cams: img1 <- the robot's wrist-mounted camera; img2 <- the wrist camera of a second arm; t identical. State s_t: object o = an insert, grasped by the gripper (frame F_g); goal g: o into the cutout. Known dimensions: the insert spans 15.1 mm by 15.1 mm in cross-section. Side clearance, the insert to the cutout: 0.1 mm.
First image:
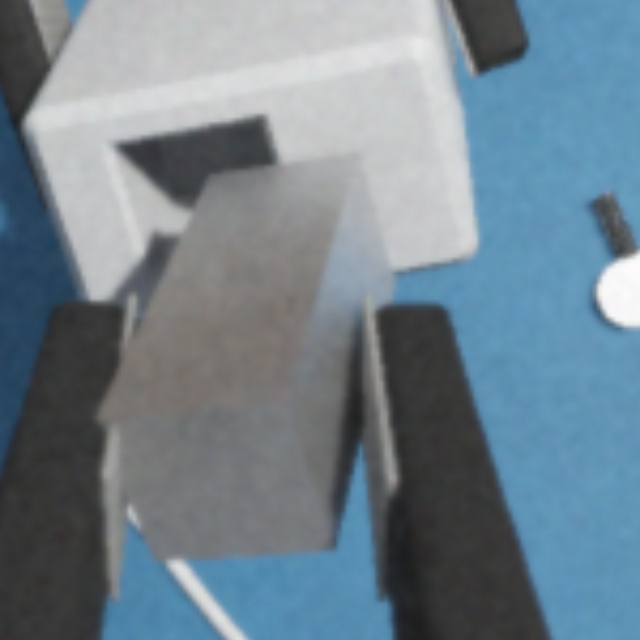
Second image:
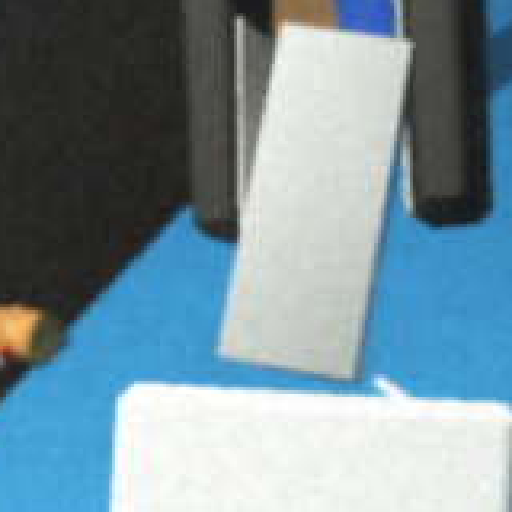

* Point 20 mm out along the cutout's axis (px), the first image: (179, 309)
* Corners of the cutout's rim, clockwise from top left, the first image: (110, 150), (260, 122), (296, 254), (151, 278)
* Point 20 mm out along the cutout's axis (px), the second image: (380, 224)
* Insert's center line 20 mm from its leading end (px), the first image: (264, 346)
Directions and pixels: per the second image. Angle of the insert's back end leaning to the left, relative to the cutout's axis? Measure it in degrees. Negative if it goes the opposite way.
-7
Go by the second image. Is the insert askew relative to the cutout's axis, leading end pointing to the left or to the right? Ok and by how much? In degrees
Left, 7 deg
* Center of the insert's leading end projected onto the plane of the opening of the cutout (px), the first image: (305, 214)
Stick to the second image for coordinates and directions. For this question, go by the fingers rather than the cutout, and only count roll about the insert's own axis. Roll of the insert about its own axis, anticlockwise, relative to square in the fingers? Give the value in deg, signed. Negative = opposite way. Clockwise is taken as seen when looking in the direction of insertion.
16
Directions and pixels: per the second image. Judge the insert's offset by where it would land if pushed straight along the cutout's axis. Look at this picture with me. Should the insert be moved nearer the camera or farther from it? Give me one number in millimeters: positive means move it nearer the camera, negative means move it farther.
+4.4 mm
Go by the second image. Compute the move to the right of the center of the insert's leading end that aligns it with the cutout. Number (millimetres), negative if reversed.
9.1
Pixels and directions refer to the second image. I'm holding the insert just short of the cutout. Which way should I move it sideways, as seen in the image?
Right.
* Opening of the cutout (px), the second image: (371, 400)
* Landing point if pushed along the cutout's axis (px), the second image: (290, 397)
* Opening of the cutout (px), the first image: (204, 203)
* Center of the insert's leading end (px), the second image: (292, 371)
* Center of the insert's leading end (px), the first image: (303, 229)
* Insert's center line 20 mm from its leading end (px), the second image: (323, 204)
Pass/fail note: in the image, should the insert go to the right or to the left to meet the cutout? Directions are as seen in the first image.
To the left
